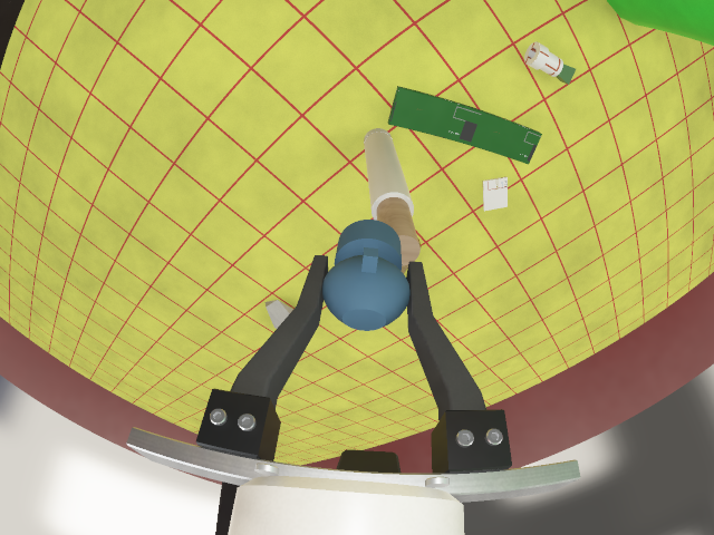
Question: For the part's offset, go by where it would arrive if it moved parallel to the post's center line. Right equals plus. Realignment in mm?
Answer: 13 mm
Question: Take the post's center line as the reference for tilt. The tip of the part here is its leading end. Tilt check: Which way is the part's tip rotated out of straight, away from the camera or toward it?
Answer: The tip is rotated 2° away from the camera.
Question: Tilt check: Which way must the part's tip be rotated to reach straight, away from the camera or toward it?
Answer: The tip must be rotated 2° toward the camera.
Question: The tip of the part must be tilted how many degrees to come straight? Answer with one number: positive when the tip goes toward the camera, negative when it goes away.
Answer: +2°
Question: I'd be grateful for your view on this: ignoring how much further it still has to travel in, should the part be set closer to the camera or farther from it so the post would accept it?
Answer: farther
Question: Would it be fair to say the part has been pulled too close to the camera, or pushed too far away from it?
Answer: pulled
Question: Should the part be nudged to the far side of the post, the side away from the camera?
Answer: Yes
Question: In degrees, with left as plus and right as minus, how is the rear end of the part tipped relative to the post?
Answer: +5°
